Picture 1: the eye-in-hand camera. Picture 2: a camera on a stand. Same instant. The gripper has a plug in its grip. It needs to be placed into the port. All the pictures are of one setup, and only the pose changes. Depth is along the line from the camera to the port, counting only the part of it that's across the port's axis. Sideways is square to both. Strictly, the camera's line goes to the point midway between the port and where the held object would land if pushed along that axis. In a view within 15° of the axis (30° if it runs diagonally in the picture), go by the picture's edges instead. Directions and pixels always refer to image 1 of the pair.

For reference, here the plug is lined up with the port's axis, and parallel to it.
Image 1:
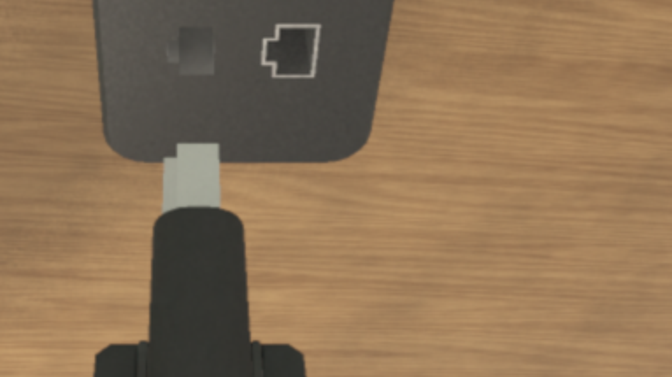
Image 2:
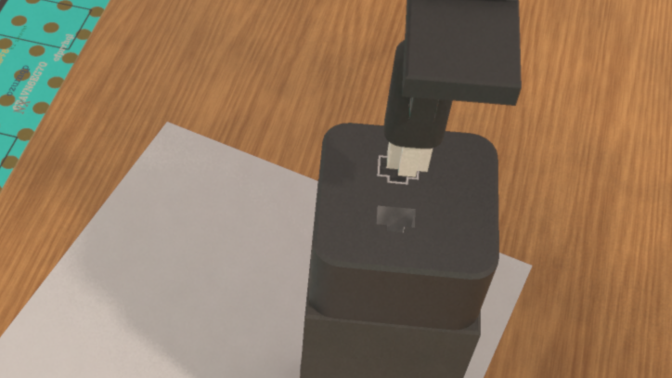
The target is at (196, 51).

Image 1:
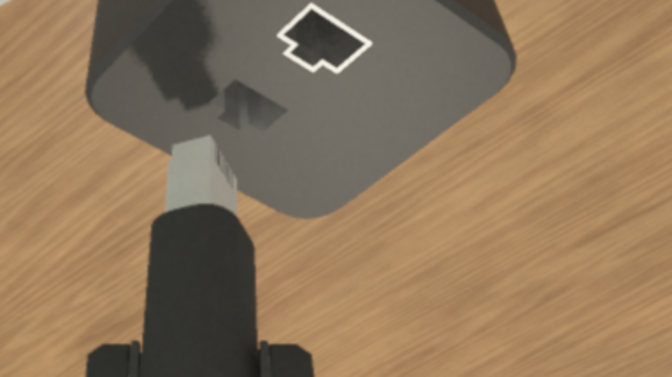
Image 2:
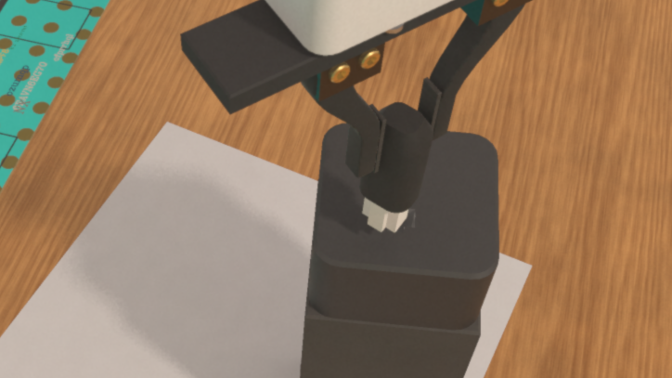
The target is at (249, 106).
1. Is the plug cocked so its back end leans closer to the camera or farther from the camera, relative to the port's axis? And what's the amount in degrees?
Farther, 2°
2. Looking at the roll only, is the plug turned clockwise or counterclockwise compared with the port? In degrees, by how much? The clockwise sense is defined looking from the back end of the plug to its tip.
Clockwise, 30°
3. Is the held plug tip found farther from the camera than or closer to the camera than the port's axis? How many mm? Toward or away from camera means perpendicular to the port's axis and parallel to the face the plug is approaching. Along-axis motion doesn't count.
Farther, 2.4 mm
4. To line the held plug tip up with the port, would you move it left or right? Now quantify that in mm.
Right, 7.7 mm
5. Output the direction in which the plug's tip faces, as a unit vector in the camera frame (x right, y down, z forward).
[0.03, -0.66, 0.75]

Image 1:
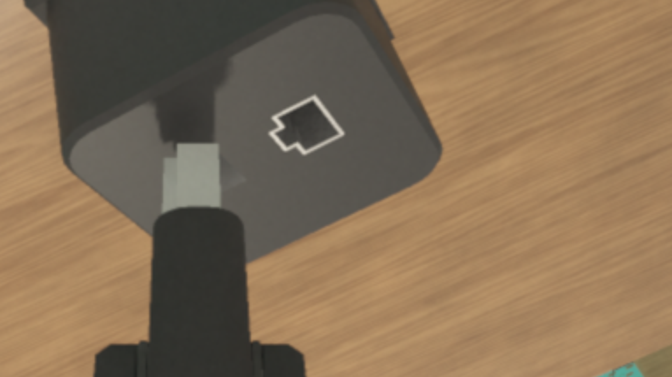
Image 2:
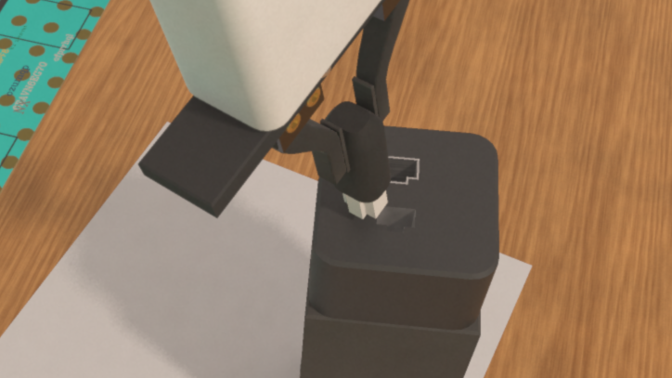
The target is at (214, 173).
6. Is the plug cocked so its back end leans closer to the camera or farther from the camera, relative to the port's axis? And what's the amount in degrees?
Closer, 7°
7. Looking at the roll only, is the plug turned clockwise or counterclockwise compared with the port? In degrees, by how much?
Clockwise, 30°
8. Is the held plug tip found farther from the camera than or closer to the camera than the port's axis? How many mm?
Closer, 9.6 mm
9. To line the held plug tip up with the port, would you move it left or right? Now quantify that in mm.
Right, 2.5 mm
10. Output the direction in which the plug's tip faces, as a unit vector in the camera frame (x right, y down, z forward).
[0.00, -0.63, 0.78]

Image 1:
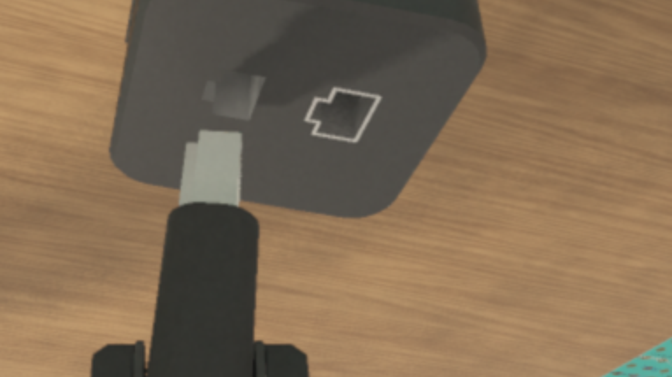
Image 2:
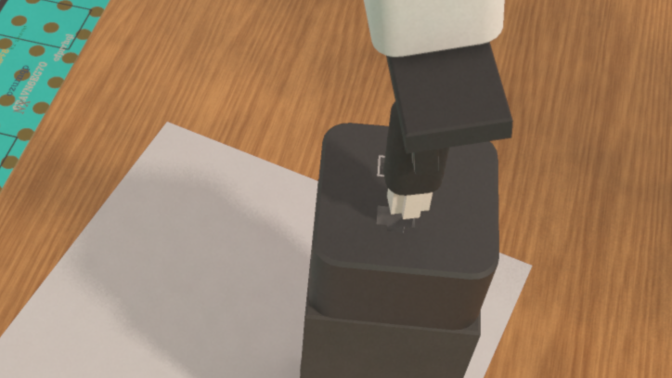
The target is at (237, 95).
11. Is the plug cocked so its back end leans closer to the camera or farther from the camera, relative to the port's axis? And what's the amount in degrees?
Closer, 2°
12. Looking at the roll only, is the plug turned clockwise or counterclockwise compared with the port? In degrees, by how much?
Counterclockwise, 12°
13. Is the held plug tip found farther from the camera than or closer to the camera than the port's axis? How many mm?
Farther, 2.2 mm
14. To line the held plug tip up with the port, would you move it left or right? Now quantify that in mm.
Right, 2.1 mm
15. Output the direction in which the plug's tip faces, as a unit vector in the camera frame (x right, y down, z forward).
[0.10, -0.71, 0.70]

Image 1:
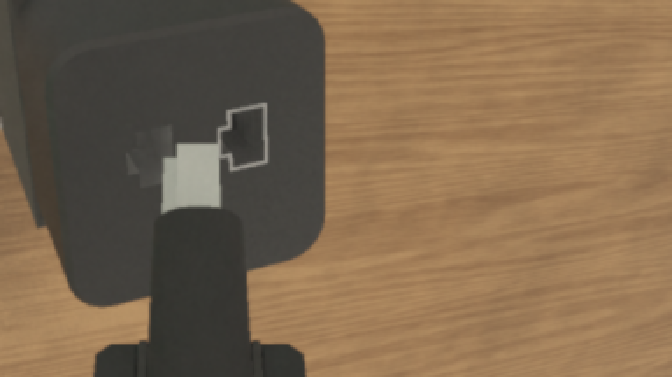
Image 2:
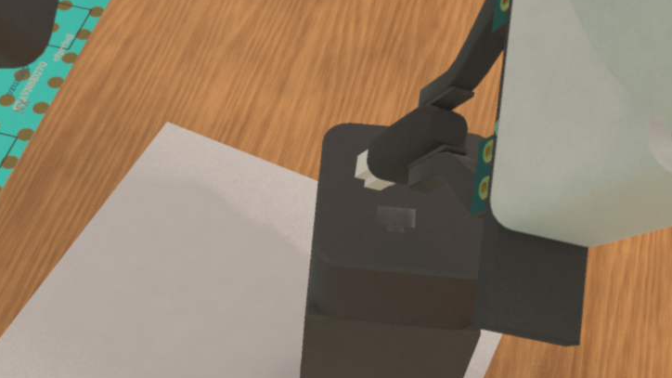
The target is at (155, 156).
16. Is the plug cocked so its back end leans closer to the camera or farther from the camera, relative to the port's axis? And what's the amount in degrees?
Farther, 8°
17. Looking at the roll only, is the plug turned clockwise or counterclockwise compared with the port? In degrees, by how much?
0°
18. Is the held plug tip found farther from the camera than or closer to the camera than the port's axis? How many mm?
Closer, 7.4 mm
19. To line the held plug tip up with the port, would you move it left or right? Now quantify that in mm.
Left, 5.0 mm
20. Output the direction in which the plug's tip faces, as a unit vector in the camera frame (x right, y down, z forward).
[0.00, -0.63, 0.78]

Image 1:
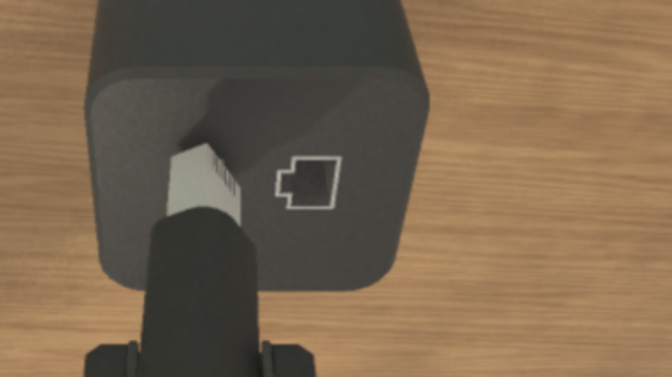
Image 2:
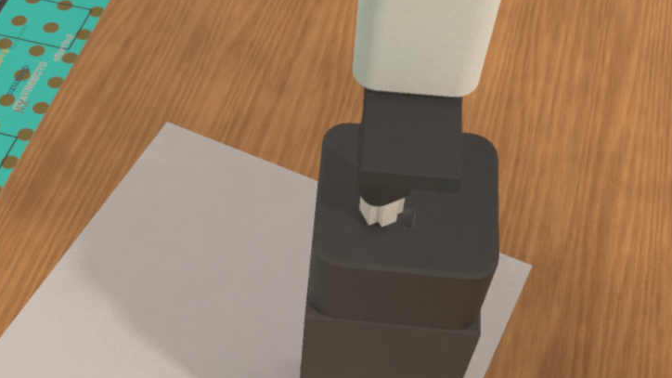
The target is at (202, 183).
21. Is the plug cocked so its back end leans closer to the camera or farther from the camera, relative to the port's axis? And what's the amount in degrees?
Closer, 2°
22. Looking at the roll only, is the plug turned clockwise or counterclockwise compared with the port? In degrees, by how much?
Counterclockwise, 30°
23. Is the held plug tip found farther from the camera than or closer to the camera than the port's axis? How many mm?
Closer, 4.9 mm
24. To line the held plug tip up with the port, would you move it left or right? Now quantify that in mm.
Left, 0.6 mm
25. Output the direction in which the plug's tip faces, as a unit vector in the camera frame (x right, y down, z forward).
[0.04, -0.61, 0.79]
